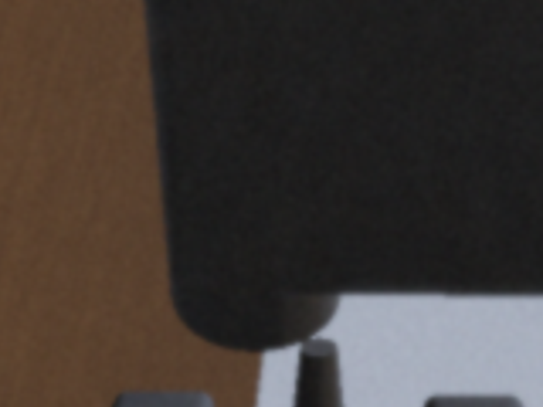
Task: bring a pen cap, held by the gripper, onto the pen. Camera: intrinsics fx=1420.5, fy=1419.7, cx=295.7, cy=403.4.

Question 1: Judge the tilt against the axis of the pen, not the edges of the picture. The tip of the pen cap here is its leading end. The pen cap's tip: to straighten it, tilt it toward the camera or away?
Toward, by 21°.
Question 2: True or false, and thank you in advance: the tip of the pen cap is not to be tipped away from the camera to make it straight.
True
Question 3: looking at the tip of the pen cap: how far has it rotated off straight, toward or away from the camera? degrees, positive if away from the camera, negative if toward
+21°
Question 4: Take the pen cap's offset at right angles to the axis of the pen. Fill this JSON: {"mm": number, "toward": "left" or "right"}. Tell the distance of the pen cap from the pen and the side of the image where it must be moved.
{"mm": 5.0, "toward": "right"}
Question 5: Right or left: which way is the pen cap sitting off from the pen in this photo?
left
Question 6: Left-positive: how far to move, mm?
-5.0 mm
